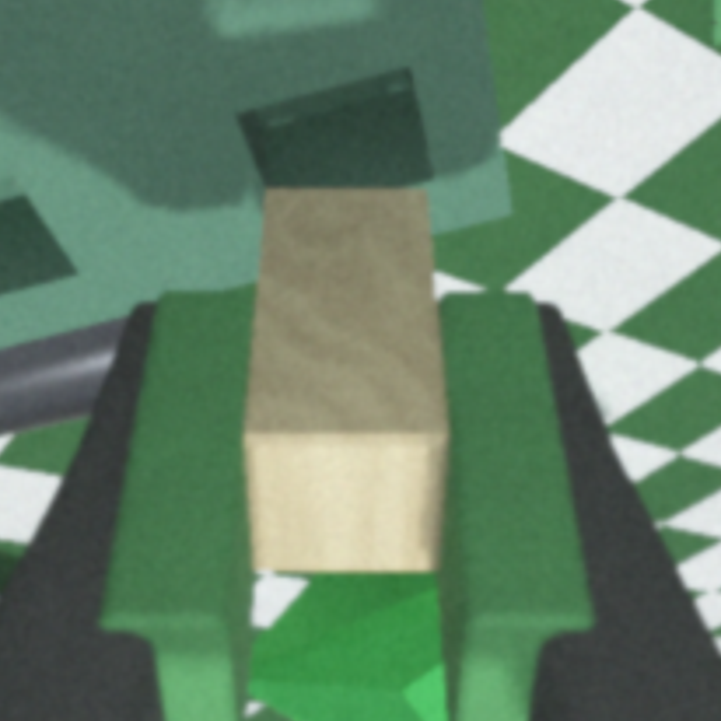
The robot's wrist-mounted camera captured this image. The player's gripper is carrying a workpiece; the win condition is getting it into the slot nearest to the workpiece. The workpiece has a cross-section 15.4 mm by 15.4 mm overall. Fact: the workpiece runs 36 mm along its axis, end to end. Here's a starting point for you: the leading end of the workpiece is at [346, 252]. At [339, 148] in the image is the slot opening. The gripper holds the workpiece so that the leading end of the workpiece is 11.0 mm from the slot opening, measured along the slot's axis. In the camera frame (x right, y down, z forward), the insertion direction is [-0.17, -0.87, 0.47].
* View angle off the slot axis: 49°
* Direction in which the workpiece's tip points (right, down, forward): [0.00, -0.68, 0.73]
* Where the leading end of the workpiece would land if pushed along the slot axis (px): [328, 168]
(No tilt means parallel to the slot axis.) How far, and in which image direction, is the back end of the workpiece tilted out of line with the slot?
7° to the left
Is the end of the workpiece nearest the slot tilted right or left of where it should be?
right
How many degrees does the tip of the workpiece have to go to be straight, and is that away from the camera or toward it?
20°, toward the camera
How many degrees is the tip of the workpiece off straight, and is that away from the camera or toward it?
20°, away from the camera
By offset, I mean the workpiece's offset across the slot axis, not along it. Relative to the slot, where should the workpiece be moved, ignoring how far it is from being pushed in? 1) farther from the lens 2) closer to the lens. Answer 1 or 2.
2
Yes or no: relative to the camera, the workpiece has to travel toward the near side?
Yes
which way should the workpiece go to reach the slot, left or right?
right
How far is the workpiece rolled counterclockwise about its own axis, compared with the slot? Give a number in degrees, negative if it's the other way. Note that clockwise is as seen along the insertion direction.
-13
